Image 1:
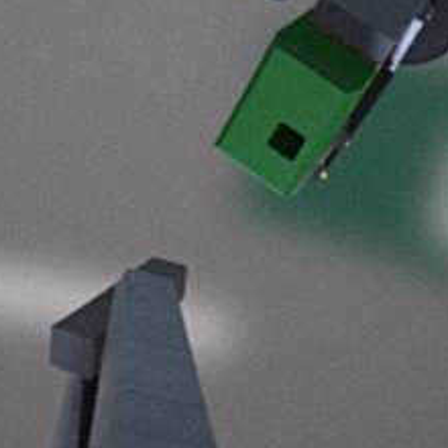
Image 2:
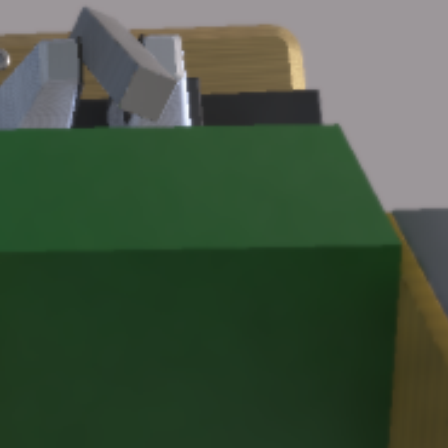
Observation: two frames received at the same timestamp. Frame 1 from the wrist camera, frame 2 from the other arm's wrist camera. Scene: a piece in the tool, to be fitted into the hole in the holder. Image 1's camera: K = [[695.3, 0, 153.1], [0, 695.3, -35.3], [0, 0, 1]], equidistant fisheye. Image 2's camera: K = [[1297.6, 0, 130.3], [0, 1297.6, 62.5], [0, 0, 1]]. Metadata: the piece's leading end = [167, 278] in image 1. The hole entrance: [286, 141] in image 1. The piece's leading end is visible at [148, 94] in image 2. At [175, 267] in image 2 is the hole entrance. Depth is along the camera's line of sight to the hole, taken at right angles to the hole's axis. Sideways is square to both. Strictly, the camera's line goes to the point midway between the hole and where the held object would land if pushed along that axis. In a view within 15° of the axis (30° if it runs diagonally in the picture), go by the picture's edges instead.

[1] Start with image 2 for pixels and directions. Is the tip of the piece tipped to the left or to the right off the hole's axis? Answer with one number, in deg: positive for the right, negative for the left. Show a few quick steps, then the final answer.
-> Tip at [148, 94]
30 mm back along its center line: [95, 34]
If it were straight, that would be at [140, 35]
The difference has a component of 44.2 px to the left
At about 6.0 px/mm, that's 44.2 / 6.0 = 7.4 mm
Its rear end leans asin(7.4 / 30) = 14° that way, so its tip points to the right
Final answer: 14
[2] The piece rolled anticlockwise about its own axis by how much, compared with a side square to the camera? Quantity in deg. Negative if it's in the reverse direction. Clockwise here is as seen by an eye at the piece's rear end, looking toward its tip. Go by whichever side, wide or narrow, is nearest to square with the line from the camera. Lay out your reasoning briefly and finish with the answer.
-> Across its tip, its midline runs from [137, 115] to [159, 73]
Square to the camera, that would run from [130, 110] to [166, 78]
So it's rolled about 25° clockwise
Final answer: -25
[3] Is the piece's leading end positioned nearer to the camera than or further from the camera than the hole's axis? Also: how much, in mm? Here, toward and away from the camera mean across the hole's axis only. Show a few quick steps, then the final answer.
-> Image 2: tip at [148, 94], hole at [175, 267]
Image 1: tip at [167, 278], hole at [286, 141]
Let g be the gap along the axis, d the offset away from image 2's camera, and s the offset to the right in image 2
s ≈ -0.3 mm
In image 2 it looks 25.1 mm out along the axis: 0.46 g - 0.89 d = 25.1
In image 1 it looks 31.8 mm out along the axis: 0.54 g - 0.03 d + 0.84 s = 31.8
Solving: g = 59.5 mm, d = 2.5 mm
Final answer: further, 2.5 mm
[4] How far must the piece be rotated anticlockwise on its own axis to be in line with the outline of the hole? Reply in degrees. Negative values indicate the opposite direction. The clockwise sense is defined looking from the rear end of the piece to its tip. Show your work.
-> Across its tip, its midline runs from [137, 115] to [159, 73]
Matched to the hole, that would run from [148, 117] to [148, 71]
So it's rolled about 27° anticlockwise
Final answer: -27
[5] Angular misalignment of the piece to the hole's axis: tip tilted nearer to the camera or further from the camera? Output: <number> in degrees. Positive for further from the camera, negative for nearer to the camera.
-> 3
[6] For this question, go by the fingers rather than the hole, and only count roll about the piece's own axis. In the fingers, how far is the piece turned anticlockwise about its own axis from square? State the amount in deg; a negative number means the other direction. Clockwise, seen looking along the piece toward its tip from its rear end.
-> 27
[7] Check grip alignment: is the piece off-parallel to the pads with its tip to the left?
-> no
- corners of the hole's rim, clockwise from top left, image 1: [280, 120], [307, 138], [292, 162], [265, 143]
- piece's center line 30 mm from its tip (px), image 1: [76, 348]
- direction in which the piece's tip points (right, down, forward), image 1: [0.44, 0.05, 0.90]
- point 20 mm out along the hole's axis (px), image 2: [163, 188]
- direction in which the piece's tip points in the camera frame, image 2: [0.28, 0.31, -0.91]
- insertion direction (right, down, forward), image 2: [0.03, 0.31, -0.95]
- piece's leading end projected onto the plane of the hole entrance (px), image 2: [175, 288]
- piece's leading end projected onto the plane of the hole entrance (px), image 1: [294, 147]
